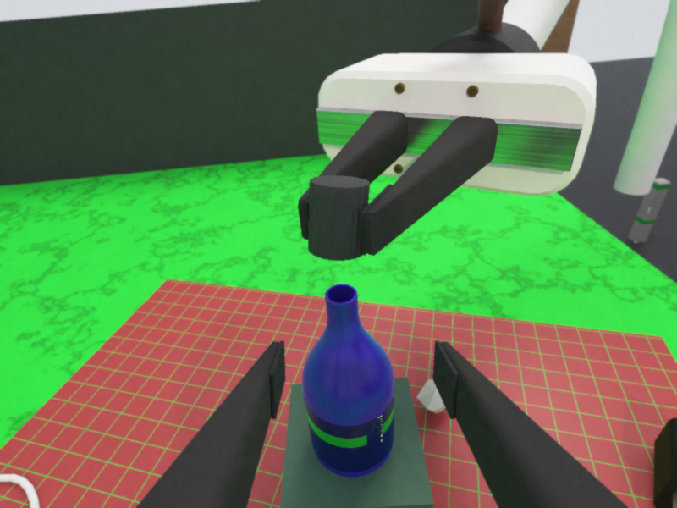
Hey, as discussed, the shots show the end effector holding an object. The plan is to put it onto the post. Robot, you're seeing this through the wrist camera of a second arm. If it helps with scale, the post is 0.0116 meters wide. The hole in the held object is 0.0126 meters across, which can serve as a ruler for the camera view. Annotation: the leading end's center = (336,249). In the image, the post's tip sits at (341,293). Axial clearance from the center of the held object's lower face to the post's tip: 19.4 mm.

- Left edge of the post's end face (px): (324,295)
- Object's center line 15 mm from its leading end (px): (338,204)
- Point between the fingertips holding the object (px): (333,229)
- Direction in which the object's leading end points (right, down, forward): [-0.05, 0.93, 0.37]
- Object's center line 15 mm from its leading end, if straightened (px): (332,208)
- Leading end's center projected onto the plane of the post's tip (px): (340,296)

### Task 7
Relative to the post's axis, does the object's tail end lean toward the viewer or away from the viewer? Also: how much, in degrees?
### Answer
11.8 degrees away

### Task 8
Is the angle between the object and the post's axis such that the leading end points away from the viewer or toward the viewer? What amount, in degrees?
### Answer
11.8 degrees toward

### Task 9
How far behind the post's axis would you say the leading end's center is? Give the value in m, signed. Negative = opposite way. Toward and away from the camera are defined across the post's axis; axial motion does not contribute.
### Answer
-0.001

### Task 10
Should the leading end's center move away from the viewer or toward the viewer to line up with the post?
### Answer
Away

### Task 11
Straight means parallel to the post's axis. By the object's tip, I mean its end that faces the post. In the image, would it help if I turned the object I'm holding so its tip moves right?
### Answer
Yes
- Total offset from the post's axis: 0.001 m
